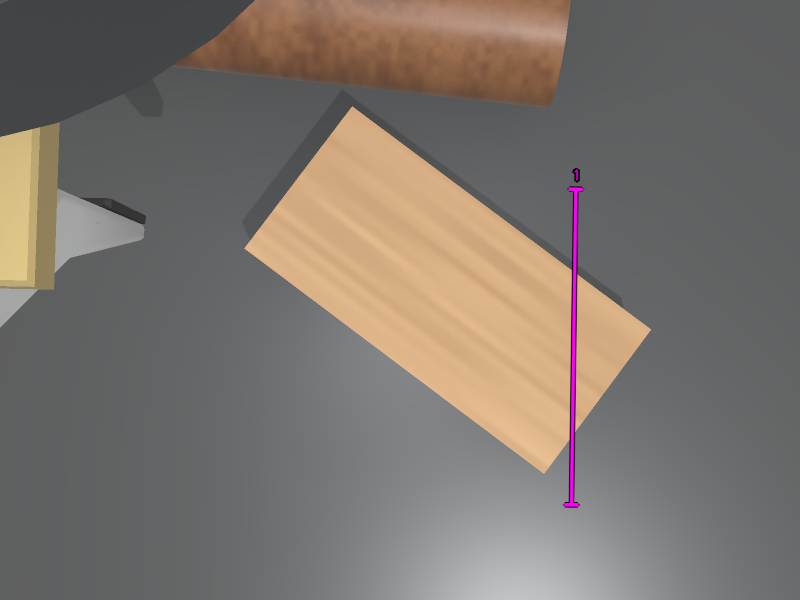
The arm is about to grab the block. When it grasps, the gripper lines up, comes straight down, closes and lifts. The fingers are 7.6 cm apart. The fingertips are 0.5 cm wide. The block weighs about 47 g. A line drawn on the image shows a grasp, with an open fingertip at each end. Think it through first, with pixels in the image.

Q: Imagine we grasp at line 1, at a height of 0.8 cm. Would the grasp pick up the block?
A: Open fingertips: (571, 504) and (575, 189)
Way in: clear.
The fingers overlap it by 1.4 cm from their tips.
They meet a corner or a slope.
That's too steep for friction to hold.
Answer: No
